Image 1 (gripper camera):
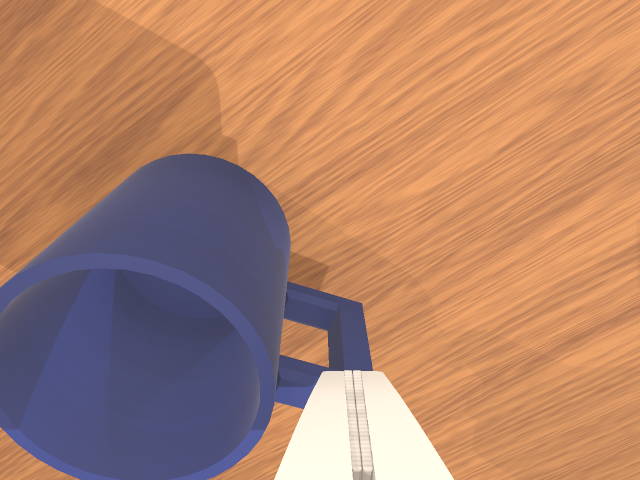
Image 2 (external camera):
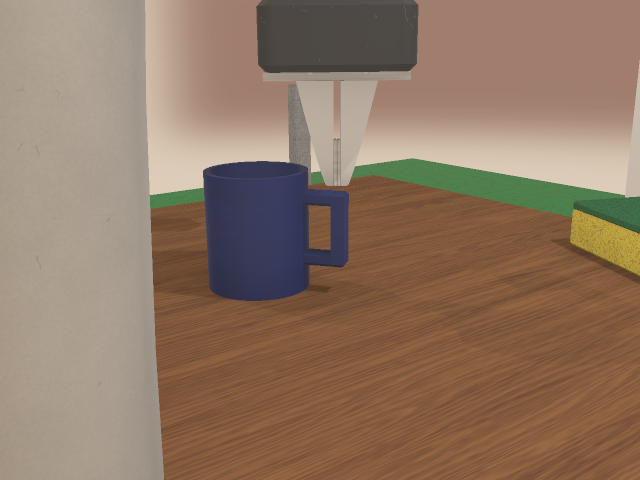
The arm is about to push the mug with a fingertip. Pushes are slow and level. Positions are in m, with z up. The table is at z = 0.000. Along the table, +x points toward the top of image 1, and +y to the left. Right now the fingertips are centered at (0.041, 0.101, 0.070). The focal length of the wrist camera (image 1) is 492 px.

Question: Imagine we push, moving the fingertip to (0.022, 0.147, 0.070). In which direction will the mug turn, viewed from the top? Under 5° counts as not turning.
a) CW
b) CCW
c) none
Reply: a
